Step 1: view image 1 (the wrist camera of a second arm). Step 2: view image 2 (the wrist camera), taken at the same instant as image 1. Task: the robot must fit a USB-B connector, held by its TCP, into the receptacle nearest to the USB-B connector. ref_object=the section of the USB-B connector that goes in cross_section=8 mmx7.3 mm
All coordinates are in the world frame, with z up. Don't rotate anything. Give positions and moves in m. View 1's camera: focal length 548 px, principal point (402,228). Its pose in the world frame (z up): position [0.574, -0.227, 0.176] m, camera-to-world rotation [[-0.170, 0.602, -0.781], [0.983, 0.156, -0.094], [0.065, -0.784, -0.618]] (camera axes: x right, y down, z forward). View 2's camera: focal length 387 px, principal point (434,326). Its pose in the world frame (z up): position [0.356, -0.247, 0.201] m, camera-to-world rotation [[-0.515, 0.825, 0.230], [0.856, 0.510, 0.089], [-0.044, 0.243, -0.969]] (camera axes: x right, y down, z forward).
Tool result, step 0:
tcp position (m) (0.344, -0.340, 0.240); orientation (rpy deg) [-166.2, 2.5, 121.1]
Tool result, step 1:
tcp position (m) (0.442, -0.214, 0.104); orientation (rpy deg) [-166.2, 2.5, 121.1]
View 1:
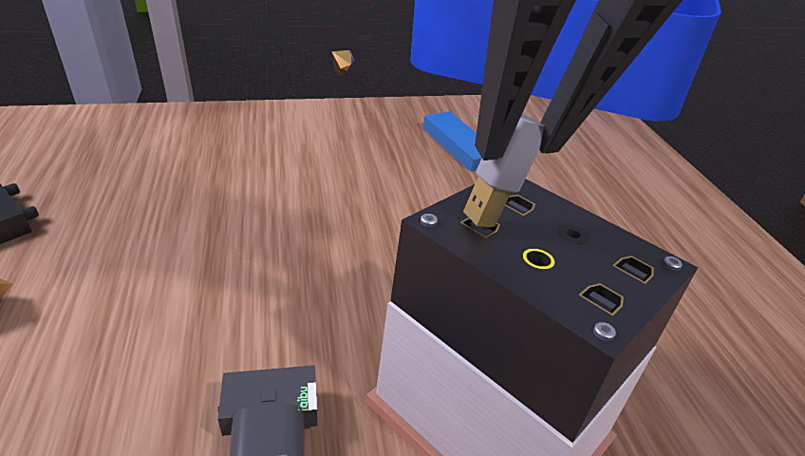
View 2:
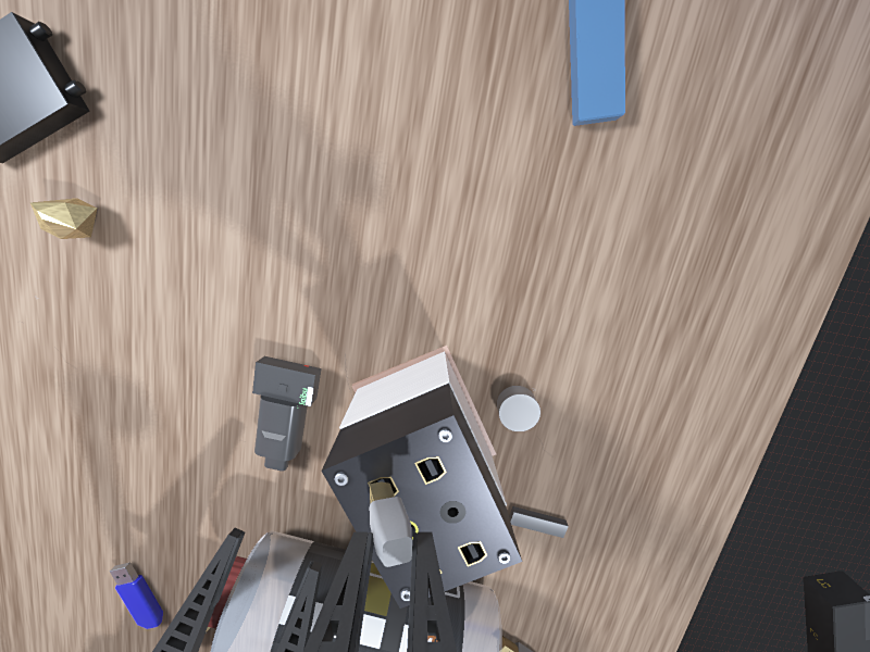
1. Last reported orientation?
[-166.2, 2.5, 121.1]
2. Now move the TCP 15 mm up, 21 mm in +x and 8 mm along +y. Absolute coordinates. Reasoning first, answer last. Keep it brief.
Now at (0.442, -0.214, 0.104)
Move by (0.021, 0.008, 0.015)
x: 0.442 + 0.021 = 0.463
y: -0.214 + 0.008 = -0.206
z: 0.104 + 0.015 = 0.119
Final answer: (0.463, -0.206, 0.119)
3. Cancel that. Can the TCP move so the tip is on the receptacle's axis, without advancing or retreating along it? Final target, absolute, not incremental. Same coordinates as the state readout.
(0.441, -0.213, 0.104)
